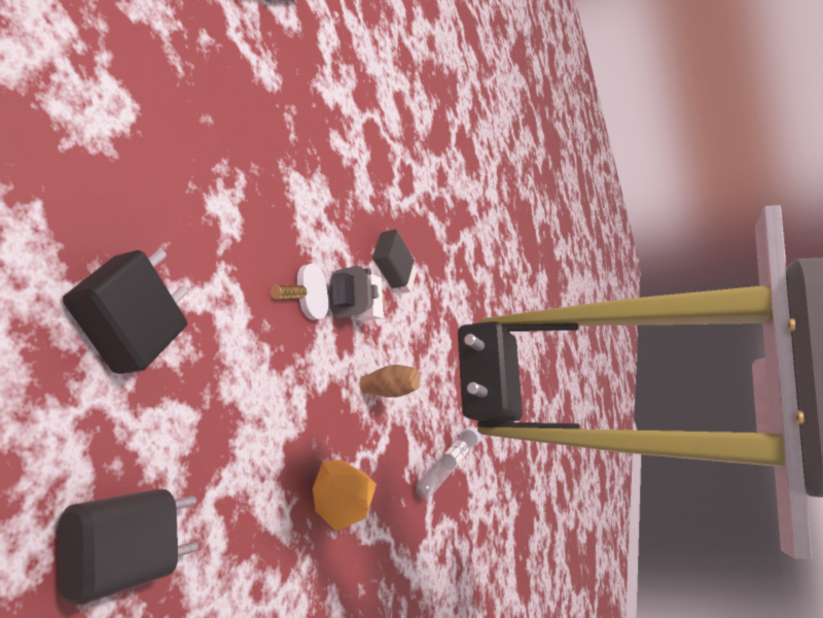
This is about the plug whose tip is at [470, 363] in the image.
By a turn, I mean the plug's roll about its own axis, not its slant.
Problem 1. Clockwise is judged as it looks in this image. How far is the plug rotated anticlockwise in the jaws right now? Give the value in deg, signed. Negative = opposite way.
4.7
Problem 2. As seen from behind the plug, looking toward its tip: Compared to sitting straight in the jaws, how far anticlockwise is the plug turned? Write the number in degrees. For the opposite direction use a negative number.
-4.7
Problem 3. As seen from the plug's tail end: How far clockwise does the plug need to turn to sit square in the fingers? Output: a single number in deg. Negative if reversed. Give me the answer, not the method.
-4.7
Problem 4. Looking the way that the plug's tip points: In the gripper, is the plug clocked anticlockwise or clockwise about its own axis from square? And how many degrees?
4.7° clockwise
